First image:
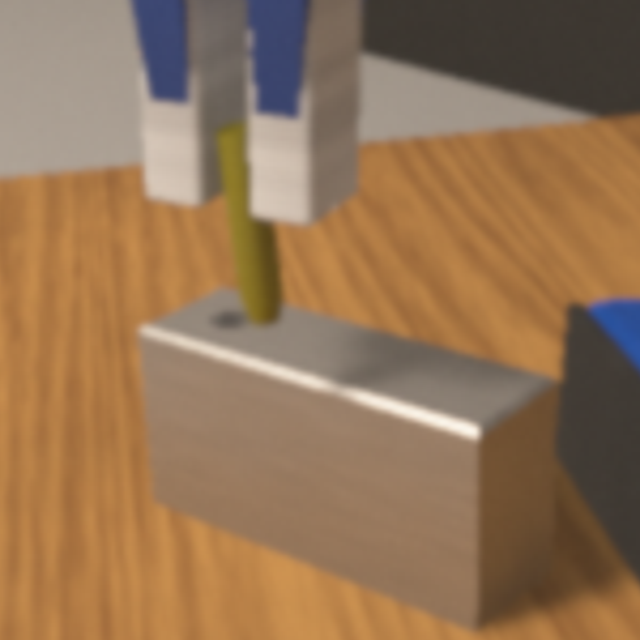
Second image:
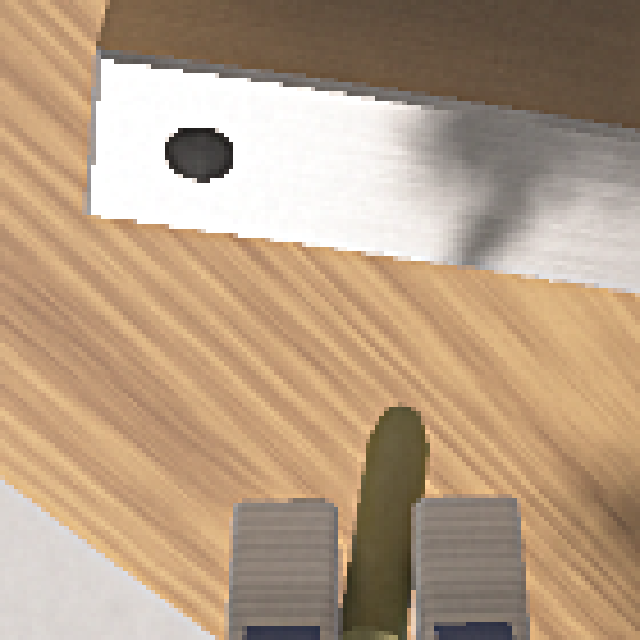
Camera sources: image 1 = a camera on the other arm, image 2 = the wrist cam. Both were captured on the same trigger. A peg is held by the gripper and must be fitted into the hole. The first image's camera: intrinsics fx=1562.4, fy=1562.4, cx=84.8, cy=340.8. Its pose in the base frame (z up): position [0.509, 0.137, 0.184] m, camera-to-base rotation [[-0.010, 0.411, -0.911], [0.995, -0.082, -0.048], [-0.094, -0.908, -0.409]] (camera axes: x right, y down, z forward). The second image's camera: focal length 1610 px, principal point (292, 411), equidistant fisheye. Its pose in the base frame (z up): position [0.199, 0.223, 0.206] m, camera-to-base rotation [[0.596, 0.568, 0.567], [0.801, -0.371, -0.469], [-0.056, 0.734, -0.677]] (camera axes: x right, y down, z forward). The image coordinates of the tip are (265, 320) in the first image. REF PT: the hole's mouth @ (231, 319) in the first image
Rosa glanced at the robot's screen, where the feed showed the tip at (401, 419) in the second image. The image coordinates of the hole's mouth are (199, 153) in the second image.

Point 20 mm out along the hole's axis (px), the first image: (224, 206)
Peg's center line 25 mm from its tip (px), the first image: (242, 154)
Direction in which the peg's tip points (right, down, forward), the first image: [0.17, 0.92, 0.36]
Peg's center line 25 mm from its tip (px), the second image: (375, 613)
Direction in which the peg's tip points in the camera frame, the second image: [0.14, -0.73, 0.66]
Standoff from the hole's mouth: 13 mm
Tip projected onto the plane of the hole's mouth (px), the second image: (403, 329)
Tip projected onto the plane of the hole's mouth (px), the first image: (269, 403)
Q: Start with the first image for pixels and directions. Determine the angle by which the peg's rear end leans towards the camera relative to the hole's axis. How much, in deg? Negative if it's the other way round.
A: -2
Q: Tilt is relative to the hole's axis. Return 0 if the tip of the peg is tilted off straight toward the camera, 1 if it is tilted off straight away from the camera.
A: 0
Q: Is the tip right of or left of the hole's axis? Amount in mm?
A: Right, 5 mm
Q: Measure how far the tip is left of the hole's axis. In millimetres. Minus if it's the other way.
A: -5
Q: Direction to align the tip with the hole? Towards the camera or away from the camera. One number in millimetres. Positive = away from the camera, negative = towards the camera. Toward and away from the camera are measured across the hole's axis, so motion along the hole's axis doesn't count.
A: 32
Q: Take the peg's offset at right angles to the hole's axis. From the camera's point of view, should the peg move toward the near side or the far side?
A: Toward the far side.
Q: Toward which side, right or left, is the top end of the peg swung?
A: left
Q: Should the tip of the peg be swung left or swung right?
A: It should be swung left.
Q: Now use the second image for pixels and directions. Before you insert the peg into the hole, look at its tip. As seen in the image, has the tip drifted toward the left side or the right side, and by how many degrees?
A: The right side, 5 degrees
